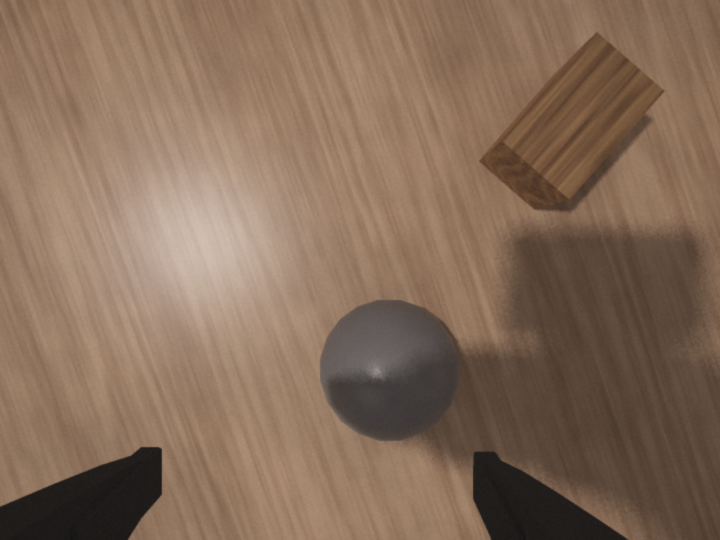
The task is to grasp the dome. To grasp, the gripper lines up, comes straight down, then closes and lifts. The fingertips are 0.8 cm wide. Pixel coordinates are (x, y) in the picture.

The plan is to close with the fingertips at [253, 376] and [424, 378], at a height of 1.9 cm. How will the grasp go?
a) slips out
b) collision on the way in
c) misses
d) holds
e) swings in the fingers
b
